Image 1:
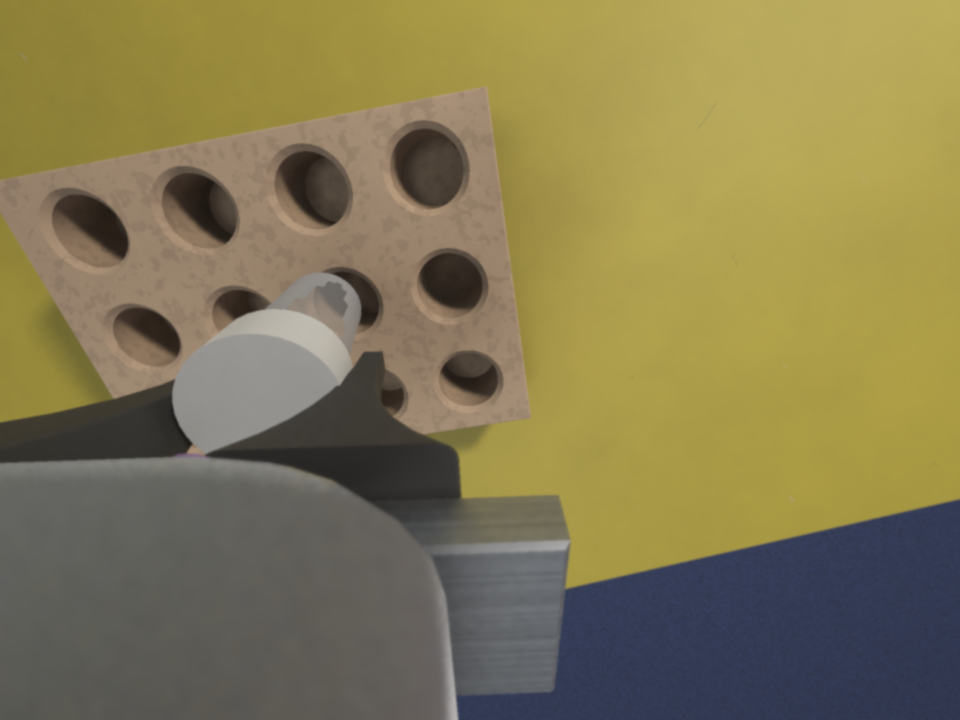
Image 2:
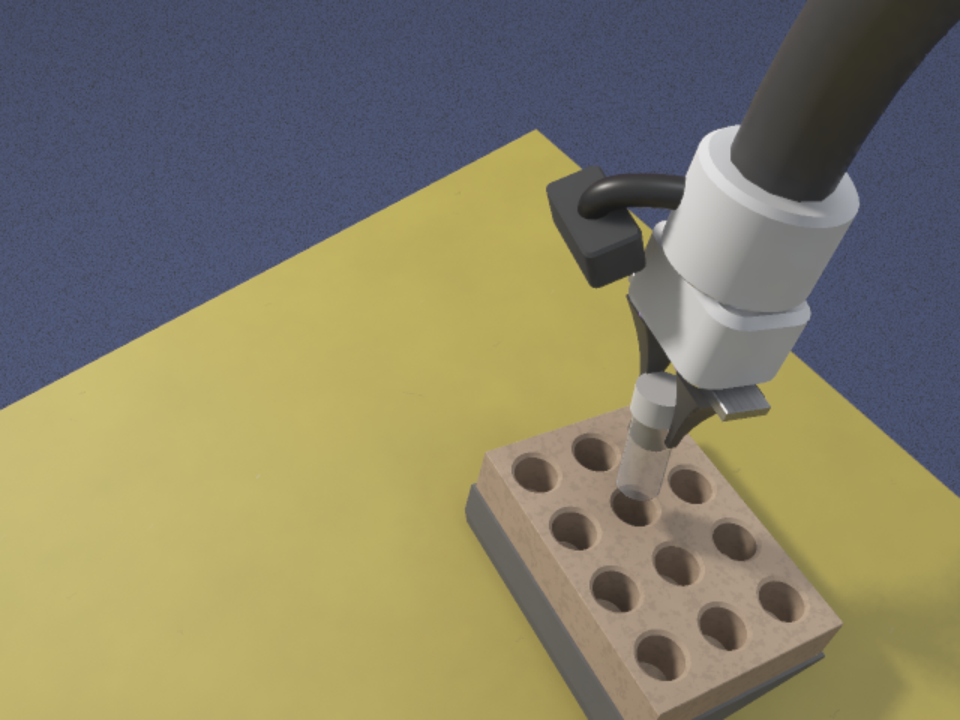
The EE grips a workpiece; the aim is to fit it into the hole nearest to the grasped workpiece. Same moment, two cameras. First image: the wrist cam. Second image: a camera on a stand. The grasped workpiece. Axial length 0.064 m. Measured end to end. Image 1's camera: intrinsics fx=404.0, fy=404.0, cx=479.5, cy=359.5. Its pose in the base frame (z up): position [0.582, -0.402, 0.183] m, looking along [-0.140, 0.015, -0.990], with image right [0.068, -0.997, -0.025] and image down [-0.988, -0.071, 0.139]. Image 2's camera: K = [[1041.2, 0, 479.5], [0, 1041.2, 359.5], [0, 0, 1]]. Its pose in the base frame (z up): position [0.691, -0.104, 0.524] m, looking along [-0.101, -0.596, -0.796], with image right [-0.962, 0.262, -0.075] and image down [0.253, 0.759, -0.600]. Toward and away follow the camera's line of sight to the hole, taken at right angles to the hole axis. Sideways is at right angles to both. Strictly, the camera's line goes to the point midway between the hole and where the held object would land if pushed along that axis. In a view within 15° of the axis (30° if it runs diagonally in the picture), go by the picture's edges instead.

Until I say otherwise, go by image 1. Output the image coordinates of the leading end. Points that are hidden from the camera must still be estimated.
(324, 307)

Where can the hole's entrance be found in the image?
(344, 305)

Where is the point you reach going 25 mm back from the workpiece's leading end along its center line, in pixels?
(308, 333)

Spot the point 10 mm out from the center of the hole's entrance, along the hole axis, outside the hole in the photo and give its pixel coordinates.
(336, 313)

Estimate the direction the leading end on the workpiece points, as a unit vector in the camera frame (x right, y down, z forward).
[-0.18, -0.38, 0.90]

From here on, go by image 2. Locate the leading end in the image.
(638, 486)

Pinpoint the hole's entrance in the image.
(635, 505)

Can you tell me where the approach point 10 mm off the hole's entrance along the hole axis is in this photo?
(640, 494)

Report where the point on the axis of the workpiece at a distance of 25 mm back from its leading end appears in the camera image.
(647, 450)

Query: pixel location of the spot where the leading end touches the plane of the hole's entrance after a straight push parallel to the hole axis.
(628, 508)

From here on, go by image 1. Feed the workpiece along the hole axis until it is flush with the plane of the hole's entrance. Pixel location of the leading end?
(341, 293)

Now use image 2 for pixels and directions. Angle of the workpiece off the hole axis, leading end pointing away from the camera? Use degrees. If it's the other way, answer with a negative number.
-6

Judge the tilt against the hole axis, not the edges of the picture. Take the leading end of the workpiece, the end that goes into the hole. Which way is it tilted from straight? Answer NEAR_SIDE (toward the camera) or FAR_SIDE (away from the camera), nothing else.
NEAR_SIDE

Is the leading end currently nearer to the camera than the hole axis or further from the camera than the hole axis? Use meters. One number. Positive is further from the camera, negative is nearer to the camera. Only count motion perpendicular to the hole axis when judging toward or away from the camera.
-0.0036

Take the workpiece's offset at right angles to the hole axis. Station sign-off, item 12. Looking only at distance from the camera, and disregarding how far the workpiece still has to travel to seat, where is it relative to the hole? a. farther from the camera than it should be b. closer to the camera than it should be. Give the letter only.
b

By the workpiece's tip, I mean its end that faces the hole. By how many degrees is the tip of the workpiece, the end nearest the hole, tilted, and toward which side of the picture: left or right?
7° to the right

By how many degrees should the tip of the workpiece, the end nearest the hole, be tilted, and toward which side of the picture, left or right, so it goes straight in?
7° to the left
